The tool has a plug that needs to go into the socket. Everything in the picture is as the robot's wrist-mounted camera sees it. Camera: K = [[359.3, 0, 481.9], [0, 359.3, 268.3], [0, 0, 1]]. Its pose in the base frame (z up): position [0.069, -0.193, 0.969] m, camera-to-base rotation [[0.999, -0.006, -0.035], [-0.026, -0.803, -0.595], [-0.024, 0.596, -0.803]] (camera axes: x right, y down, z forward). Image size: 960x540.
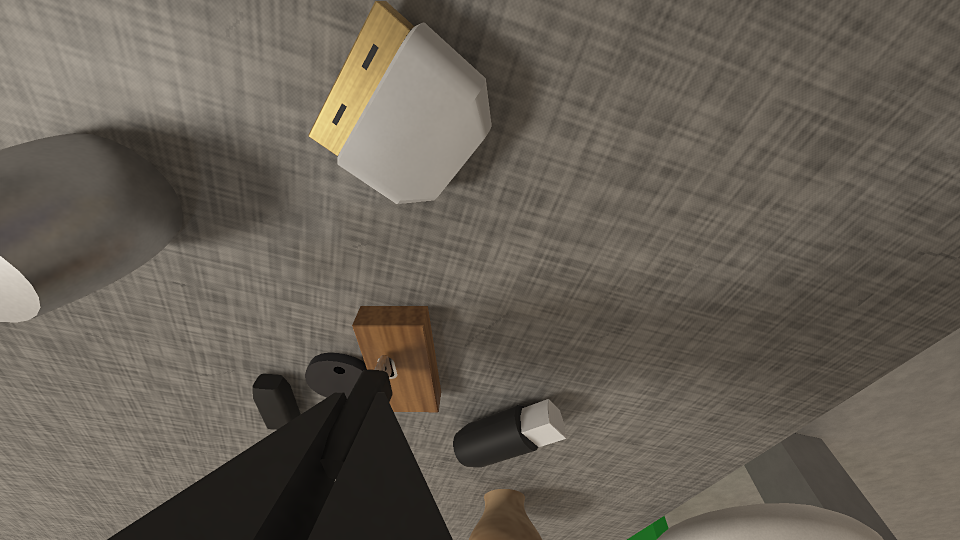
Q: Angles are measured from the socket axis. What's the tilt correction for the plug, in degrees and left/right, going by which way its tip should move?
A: 7° left

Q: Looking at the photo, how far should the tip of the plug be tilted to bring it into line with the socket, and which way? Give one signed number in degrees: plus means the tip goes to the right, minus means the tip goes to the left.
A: -7°

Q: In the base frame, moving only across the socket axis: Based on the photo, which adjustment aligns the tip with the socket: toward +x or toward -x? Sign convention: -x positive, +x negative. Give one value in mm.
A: 0.8

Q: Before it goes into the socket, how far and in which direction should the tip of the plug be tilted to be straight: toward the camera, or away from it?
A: 2° toward the camera

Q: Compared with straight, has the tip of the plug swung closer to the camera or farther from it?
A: farther

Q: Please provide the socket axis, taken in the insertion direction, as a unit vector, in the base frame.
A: [0.00, 0.00, -1.00]

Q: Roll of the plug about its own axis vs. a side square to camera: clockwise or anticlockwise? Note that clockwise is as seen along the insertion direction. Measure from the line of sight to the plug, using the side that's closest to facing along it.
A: Anticlockwise

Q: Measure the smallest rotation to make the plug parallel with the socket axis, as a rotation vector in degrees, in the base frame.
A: [5, 6, 0]

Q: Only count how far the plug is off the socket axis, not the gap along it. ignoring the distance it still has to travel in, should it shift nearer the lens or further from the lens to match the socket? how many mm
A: further from the lens, 3.9 mm

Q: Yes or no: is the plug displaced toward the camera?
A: Yes

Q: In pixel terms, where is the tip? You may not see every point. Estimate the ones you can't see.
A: (386, 364)

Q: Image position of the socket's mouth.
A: (387, 368)

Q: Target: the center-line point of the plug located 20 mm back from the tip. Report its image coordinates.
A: (359, 421)

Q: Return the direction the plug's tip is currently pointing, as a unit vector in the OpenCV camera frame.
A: [0.13, -0.53, 0.84]

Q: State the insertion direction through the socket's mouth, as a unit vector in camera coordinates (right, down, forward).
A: [0.02, -0.60, 0.80]

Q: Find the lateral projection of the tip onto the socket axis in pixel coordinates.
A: (386, 372)

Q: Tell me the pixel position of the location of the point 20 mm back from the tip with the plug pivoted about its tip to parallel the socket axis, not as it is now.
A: (368, 425)

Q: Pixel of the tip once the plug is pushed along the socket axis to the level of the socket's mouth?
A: (387, 360)
